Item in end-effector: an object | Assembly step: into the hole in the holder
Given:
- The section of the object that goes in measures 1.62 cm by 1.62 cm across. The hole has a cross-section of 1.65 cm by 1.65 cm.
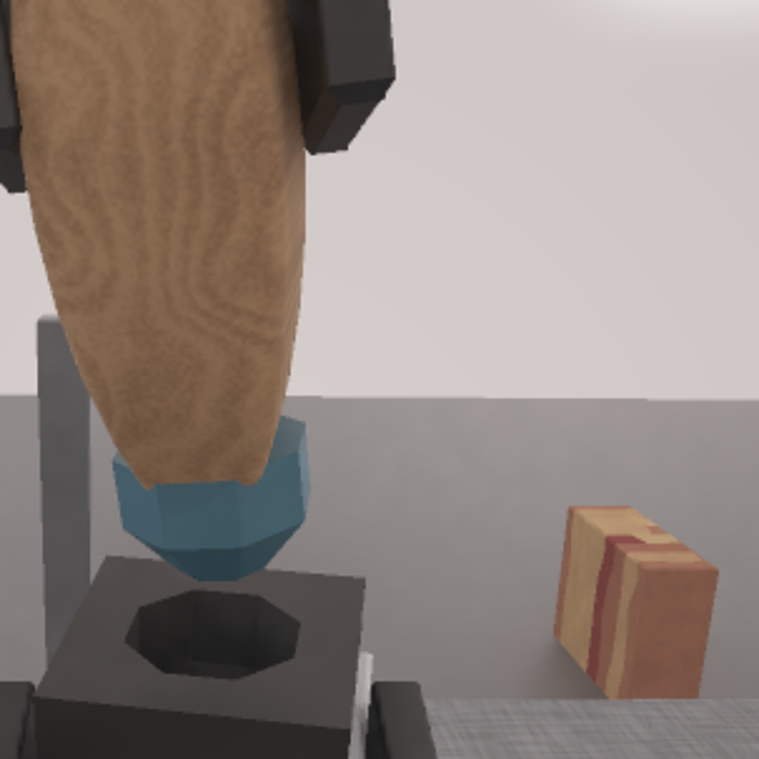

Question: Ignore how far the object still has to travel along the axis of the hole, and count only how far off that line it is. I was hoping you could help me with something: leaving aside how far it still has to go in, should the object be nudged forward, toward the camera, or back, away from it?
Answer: back
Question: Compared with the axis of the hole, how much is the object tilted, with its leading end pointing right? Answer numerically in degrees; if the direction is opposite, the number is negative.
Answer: 7
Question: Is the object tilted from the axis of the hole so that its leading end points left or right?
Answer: right
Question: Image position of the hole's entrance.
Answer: x=213, y=631
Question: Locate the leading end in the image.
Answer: x=224, y=561
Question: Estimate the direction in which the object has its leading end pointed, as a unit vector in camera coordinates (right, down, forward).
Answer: [0.12, 0.88, 0.47]
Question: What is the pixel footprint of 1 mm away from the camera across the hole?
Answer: 5.2
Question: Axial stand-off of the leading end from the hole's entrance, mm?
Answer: 9.3 mm
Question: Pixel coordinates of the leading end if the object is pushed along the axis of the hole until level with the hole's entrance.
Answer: x=222, y=648
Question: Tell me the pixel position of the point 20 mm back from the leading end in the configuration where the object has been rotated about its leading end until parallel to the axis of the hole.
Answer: x=229, y=349
